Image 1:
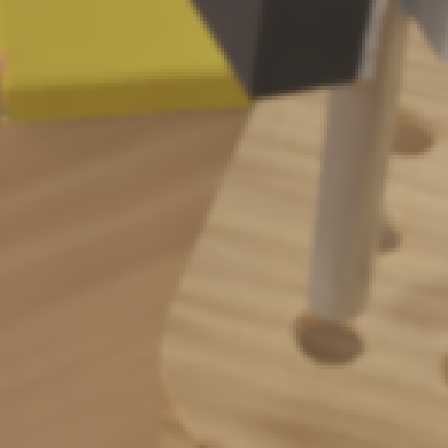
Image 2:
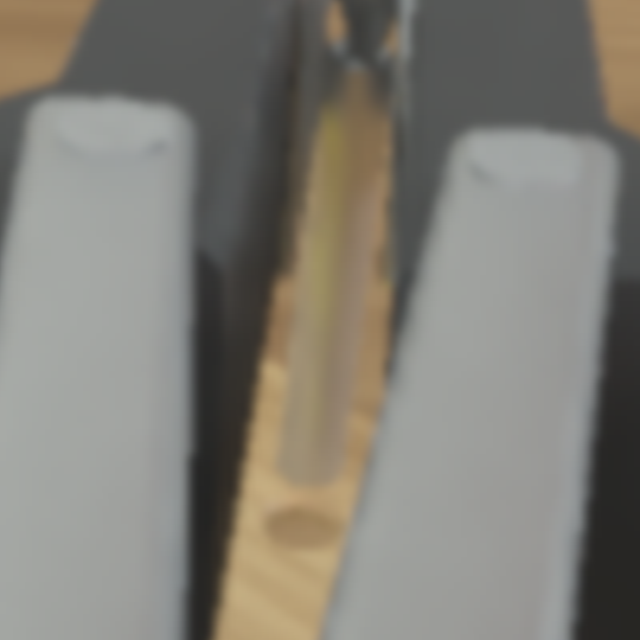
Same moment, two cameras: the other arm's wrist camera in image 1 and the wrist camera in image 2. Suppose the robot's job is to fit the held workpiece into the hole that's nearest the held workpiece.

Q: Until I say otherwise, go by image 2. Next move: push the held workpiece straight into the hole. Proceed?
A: Yes. It's lined up and straight, so guide it straight in.
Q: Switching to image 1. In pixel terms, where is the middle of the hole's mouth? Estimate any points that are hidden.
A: [332, 334]
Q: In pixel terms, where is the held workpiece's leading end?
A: [336, 301]
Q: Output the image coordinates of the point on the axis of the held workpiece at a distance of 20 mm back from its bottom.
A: [362, 104]
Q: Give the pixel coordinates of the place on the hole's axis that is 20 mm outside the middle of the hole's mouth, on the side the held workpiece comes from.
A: [357, 145]
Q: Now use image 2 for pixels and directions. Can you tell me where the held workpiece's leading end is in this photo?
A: [308, 473]
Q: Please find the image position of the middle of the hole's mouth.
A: [300, 523]
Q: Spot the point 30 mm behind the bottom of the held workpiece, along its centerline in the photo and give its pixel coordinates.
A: [357, 82]
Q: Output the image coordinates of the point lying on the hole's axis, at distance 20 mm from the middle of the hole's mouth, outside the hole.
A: [331, 274]
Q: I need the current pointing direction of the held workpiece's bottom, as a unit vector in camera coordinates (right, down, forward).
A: [-0.11, 0.90, 0.42]
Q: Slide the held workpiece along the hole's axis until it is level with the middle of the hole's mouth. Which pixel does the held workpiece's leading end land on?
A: [302, 522]
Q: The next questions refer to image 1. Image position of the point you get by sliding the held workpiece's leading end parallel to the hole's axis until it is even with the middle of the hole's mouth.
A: [332, 337]
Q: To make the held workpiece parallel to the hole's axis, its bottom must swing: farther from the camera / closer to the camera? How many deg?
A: 0.0 deg
